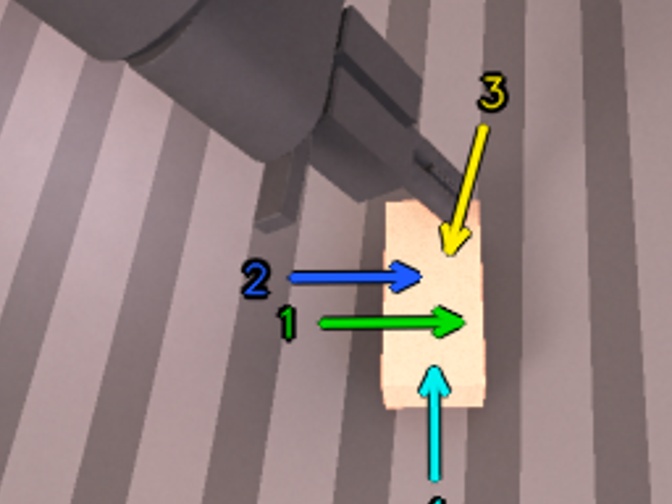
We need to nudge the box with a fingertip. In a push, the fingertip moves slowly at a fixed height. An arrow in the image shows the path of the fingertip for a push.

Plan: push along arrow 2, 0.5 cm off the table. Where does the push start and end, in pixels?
From (293, 277) to (415, 276)

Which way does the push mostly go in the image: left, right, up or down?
right

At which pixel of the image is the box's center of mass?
(433, 301)

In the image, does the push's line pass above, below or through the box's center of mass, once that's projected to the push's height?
Above it

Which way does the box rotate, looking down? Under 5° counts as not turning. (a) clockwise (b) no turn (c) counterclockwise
a
